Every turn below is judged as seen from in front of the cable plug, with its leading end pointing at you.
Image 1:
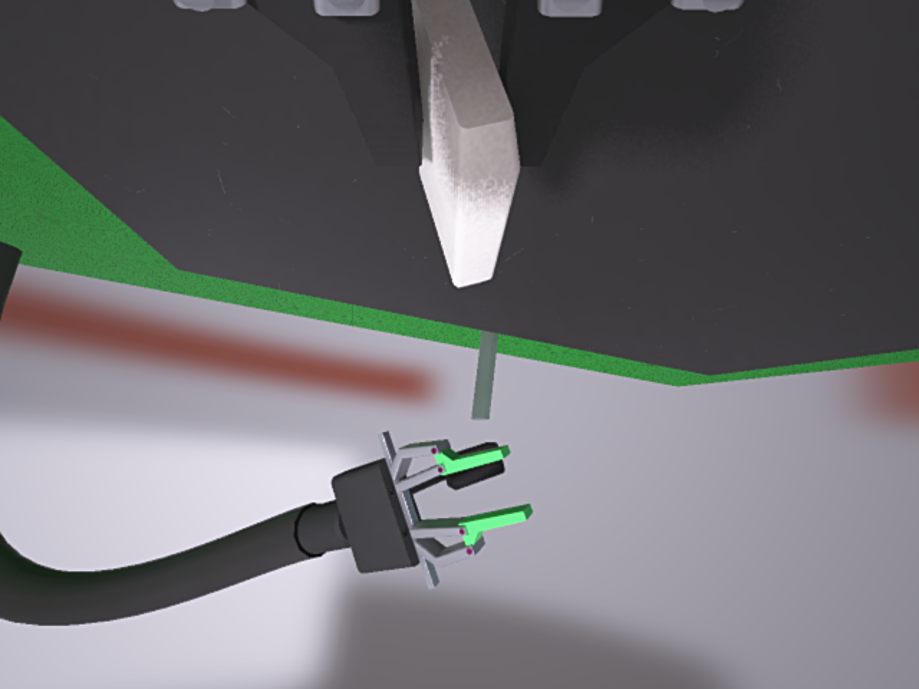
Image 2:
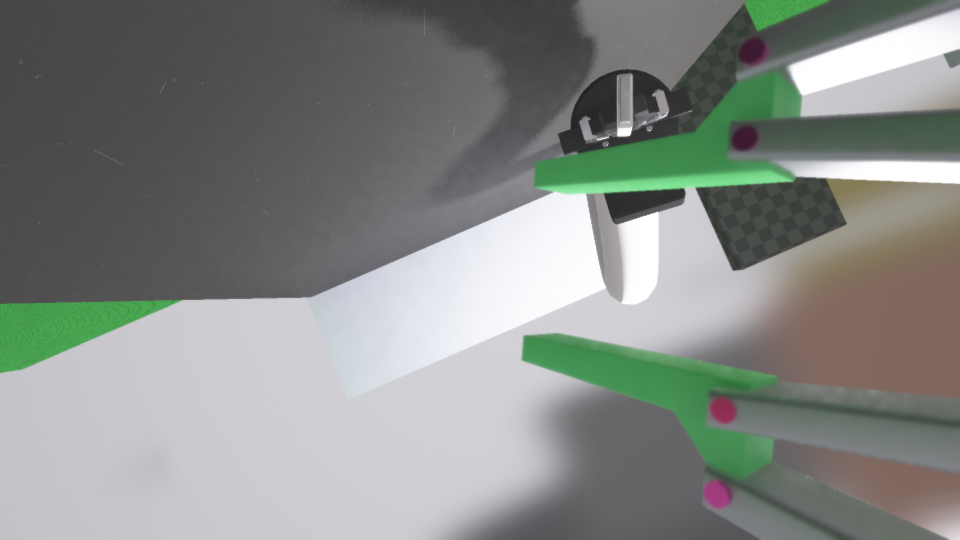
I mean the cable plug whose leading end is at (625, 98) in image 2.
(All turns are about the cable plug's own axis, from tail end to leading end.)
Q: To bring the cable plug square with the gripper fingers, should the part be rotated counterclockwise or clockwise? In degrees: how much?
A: 16.1° counterclockwise
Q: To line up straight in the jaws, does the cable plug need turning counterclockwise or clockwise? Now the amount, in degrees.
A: 16.1° counterclockwise
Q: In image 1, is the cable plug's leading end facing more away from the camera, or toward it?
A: Away
